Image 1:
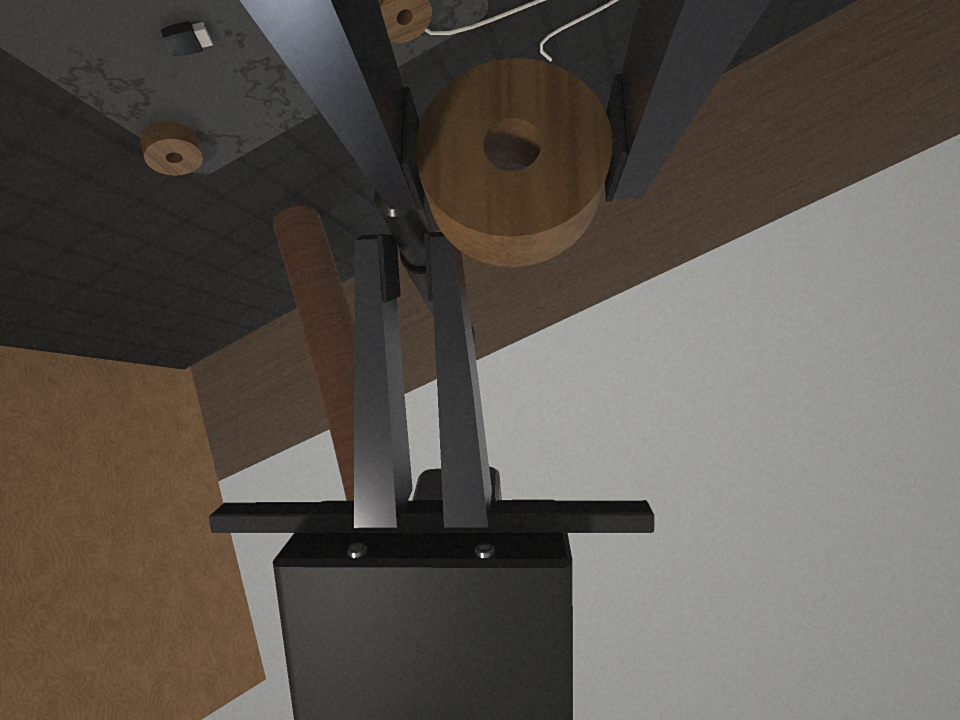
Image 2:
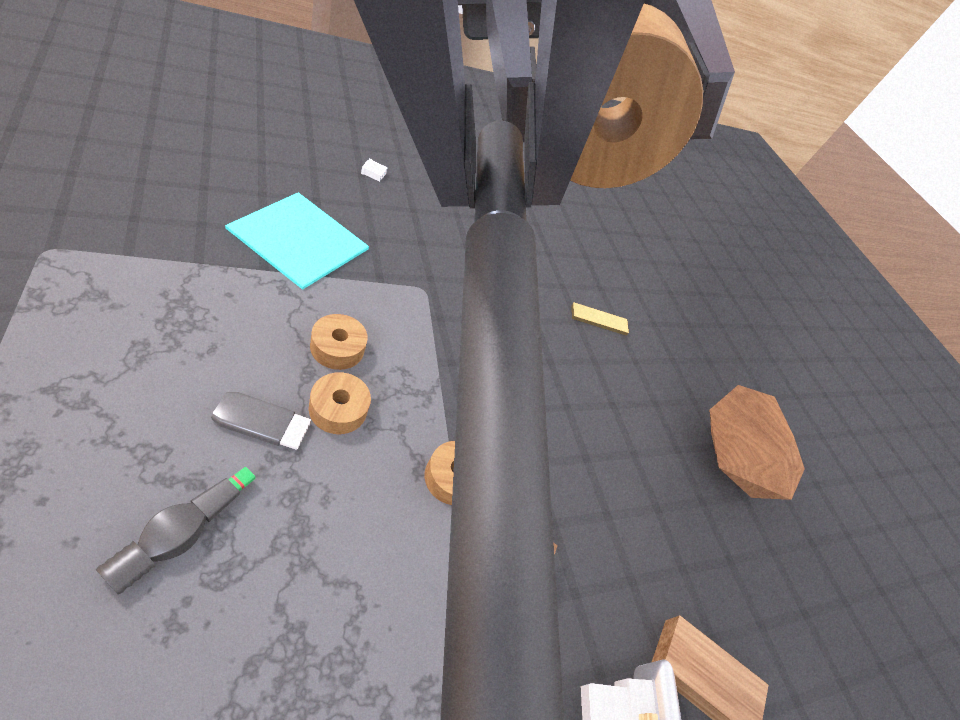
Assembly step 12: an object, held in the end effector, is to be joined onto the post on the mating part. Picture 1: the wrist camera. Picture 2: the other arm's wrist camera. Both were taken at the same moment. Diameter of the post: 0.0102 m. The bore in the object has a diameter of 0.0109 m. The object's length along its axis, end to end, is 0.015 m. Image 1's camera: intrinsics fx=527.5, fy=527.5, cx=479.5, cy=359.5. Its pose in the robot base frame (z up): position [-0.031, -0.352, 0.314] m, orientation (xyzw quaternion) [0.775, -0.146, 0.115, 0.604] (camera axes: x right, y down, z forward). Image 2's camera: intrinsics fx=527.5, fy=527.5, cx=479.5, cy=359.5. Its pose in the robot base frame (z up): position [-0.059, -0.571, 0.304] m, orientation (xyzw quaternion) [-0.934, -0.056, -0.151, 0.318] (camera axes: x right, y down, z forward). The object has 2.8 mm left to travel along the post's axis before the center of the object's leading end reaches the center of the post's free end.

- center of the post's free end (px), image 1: (393, 191)
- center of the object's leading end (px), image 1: (513, 186)
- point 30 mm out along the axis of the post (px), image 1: (352, 101)
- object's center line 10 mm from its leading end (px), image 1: (512, 160)
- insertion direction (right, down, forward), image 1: [0.07, 0.19, 0.98]
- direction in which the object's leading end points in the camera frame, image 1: [0.07, 0.19, 0.98]
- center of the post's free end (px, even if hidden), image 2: (500, 137)
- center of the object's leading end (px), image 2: (617, 120)
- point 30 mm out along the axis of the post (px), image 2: (499, 72)
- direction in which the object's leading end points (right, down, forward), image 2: [-0.02, 0.81, -0.58]
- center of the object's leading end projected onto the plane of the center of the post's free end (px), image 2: (619, 127)
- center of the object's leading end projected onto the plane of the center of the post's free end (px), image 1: (513, 192)

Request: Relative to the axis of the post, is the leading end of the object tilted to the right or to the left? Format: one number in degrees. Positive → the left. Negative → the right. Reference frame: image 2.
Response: 0

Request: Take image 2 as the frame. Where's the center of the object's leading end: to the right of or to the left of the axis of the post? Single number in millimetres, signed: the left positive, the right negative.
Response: -26.6

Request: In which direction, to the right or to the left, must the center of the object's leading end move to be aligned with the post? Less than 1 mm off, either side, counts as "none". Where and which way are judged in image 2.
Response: left
